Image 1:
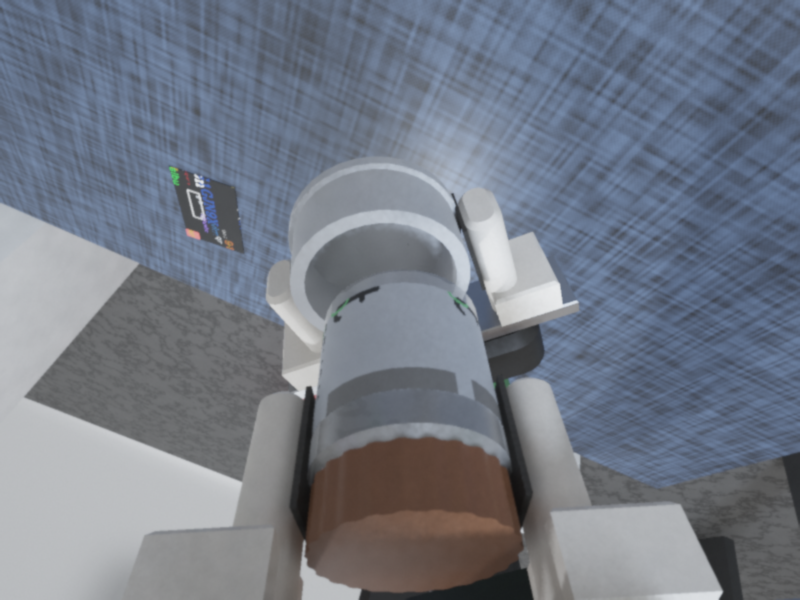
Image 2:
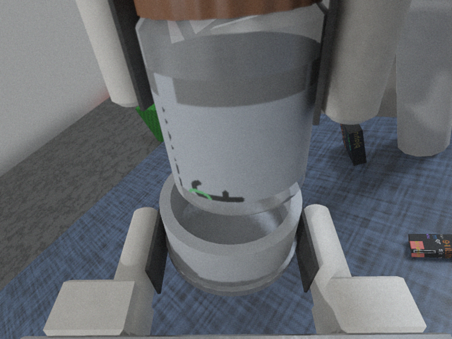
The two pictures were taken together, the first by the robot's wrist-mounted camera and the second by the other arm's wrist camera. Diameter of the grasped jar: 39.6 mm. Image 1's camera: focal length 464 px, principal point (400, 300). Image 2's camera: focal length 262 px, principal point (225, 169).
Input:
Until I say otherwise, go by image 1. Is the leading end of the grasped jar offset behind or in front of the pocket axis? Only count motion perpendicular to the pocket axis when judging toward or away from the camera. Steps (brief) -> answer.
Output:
Image 1: leading end at (401, 323), pocket at (381, 285)
Image 2: leading end at (239, 172), pocket at (230, 192)
Let g be the gap along the axis, d the offset away from image 1's camera, and s the offset to the right in image 1
s ≈ 3.7 mm
In image 1 it looks 10.5 mm out along the axis: 0.69 g + 0.73 d - 0.02 s = 10.5
In image 2 it looks 6.0 mm out along the axis: 0.68 g - 0.71 d - 0.19 s = 6.0
Solving: g = 12.6 mm, d = 2.6 mm
Final answer: Behind

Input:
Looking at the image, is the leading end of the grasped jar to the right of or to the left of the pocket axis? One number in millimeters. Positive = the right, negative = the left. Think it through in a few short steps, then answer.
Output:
Leading end at (401, 323), pocket at (381, 285)
Gap along the axis ≈ 12.6 mm
Pushed straight in, it lands at (395, 290)
Its miss has a component of 13.3 px to the right
Scale that way ≈ 3.56 px/mm
Offset = 13.3 / 3.56 = 3.7 mm
Final answer: 3.7

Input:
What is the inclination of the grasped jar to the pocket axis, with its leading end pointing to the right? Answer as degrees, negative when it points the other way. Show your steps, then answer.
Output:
Leading end at (401, 323)
50 mm back along its center line: (412, 516)
If it were straight, that would be at (431, 520)
The difference has a component of 18.8 px to the left
At about 5.38 px/mm, that's 18.8 / 5.38 = 3.5 mm
Its tail end leans asin(3.5 / 50) = 4° that way, so its leading end points to the right
Final answer: 4

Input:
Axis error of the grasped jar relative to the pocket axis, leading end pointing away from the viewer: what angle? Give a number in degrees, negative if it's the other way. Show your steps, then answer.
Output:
Leading end at (401, 323)
50 mm back along its center line: (412, 516)
If it were straight, that would be at (431, 520)
The difference has a component of 5.6 px toward the viewer
At about 1.97 px/mm, that's 5.6 / 1.97 = 2.8 mm
Its tail end leans asin(2.8 / 50) = 3° that way, so its leading end points away from the viewer
Final answer: 3

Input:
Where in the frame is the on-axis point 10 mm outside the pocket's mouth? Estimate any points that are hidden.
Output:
(385, 311)

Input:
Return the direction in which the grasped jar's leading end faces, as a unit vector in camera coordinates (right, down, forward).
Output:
[-0.04, -0.67, 0.74]

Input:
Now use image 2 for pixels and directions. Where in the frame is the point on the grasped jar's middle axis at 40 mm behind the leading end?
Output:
(230, 30)

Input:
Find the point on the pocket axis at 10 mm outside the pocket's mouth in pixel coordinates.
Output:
(229, 171)

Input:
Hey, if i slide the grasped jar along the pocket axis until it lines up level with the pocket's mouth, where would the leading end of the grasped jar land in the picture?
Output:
(238, 199)

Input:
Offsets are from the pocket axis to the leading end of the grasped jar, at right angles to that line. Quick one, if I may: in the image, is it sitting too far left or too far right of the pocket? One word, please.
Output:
right

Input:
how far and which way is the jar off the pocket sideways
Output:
3.0 mm right
